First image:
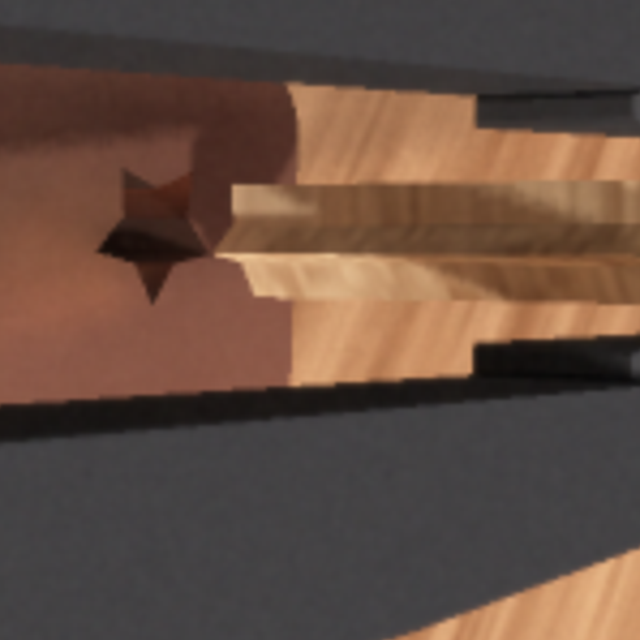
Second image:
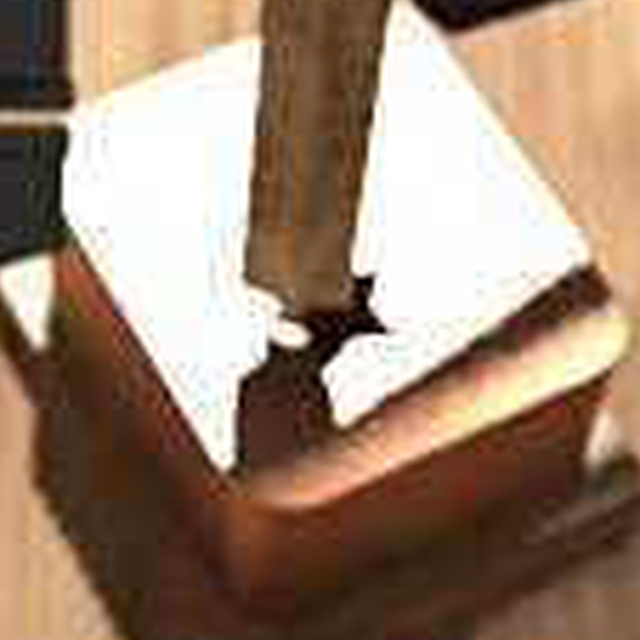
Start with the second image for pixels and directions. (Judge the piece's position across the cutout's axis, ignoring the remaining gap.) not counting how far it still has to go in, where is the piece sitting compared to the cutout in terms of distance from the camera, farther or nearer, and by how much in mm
nearer, 2.4 mm

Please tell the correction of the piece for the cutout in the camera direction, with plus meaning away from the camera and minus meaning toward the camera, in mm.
+2.4 mm

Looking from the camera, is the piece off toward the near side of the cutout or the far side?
Near side

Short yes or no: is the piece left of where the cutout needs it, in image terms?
Yes

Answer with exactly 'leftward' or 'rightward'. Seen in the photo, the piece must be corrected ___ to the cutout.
rightward

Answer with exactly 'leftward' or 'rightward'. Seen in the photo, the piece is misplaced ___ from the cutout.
leftward
